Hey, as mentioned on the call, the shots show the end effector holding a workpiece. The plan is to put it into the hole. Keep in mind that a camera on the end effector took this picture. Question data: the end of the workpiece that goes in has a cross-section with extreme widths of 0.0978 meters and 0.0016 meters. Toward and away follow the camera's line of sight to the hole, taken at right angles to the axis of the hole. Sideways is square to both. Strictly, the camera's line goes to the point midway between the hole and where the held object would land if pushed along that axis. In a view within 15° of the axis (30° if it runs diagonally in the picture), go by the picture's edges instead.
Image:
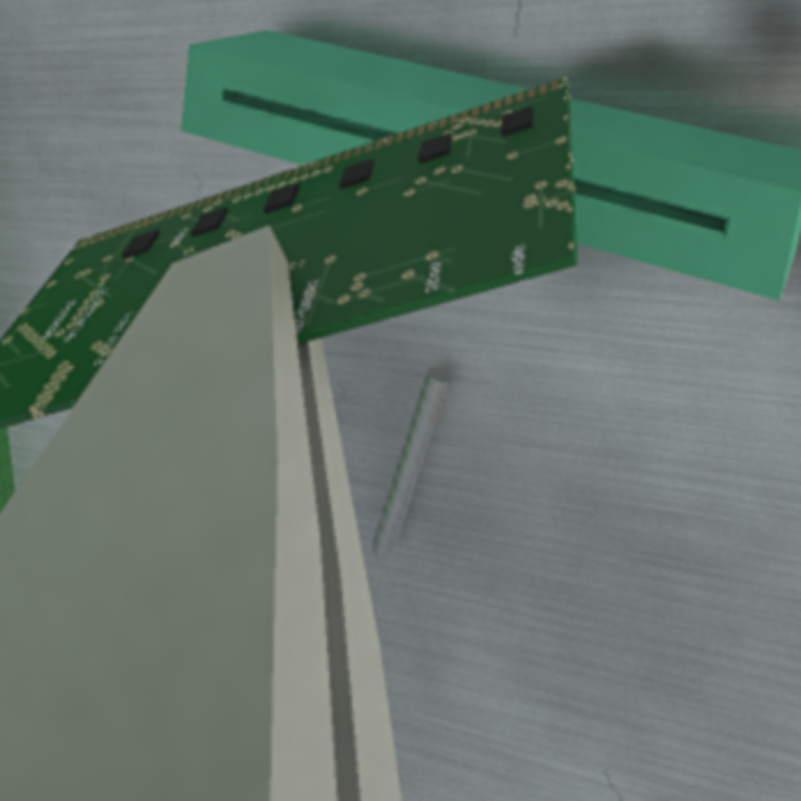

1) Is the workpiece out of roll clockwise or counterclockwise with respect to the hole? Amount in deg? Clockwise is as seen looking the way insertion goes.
28° counterclockwise

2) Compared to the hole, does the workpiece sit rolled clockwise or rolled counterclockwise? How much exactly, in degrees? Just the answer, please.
28° counterclockwise

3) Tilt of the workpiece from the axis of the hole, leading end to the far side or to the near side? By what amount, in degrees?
9° to the far side

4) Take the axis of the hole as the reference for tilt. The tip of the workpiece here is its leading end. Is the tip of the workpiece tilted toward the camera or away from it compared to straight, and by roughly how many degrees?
Away from the camera, 9°

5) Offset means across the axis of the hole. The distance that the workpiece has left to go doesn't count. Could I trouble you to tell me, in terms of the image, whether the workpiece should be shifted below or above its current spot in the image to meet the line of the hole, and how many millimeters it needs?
Below, 8.5 mm

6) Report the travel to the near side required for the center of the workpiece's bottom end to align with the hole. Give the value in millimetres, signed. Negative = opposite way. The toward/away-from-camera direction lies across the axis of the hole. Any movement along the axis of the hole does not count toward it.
20.0

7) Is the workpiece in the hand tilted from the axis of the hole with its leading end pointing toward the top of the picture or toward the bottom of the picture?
up
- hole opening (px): [445, 153]
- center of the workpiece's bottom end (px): [307, 167]
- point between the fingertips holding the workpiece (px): [247, 286]
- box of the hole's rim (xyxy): [227, 91, 714, 230]
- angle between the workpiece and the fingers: 9°
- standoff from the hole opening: 12.4 mm
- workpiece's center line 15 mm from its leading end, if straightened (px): [261, 186]
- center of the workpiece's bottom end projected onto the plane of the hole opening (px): [340, 153]
